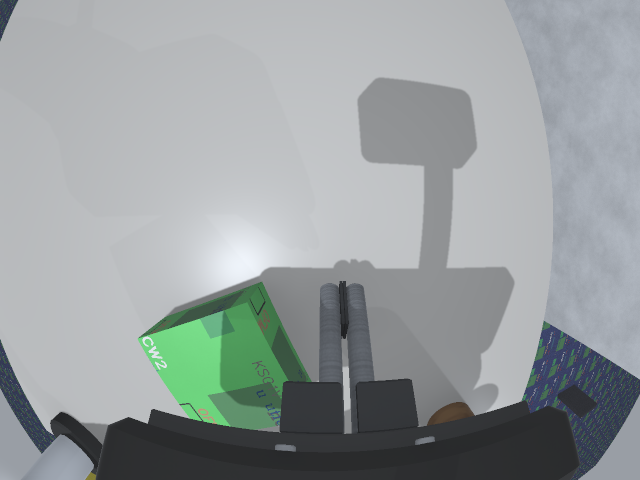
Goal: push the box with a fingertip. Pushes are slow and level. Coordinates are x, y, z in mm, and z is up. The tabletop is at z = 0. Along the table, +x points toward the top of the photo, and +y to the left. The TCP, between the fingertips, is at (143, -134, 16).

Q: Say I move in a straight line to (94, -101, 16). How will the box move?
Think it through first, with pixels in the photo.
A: The push goes from (341, 289) to (271, 381).
In the photo, it goes mostly down.
The center of mass is at (228, 367).
The push's line passes right of the center of mass.
Pushing down, right of the center of mass, turns it clockwise.
Answer: It slides, and turns clockwise by about 30° (seen from above).

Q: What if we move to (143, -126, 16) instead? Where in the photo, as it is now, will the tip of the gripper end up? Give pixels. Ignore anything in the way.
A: (321, 289)
